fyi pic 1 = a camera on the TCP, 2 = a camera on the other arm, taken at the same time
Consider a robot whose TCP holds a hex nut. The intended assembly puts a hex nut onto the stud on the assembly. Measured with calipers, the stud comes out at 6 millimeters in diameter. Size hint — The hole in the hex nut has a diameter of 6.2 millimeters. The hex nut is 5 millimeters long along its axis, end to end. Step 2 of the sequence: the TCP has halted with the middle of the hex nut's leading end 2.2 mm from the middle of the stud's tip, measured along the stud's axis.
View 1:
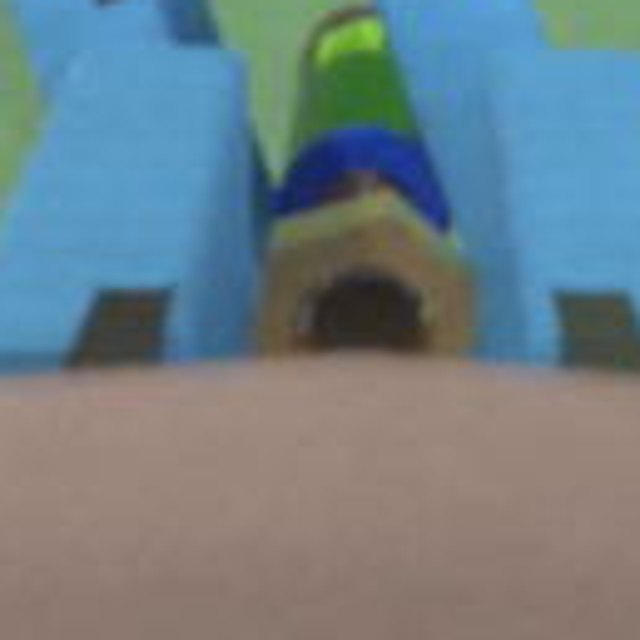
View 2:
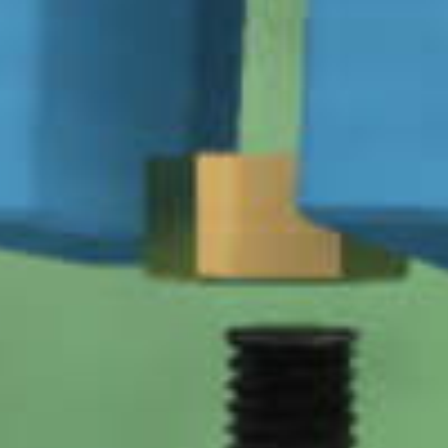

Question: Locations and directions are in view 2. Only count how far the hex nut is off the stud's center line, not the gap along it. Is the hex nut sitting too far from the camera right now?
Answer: No
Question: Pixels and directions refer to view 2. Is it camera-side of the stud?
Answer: Yes.
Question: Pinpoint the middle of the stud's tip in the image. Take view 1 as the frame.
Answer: (363, 329)
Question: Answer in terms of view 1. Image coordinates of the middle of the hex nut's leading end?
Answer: (362, 300)
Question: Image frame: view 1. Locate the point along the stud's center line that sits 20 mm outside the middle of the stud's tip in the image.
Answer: (362, 490)
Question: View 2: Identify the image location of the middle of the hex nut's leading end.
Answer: (275, 279)
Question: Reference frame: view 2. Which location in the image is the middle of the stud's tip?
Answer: (292, 329)
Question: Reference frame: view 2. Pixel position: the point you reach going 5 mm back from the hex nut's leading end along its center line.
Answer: (276, 159)
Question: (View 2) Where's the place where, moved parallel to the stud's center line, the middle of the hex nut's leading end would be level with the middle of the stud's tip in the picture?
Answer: (275, 332)
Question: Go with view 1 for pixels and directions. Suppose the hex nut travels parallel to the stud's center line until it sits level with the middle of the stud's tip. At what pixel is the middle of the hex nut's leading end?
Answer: (363, 286)
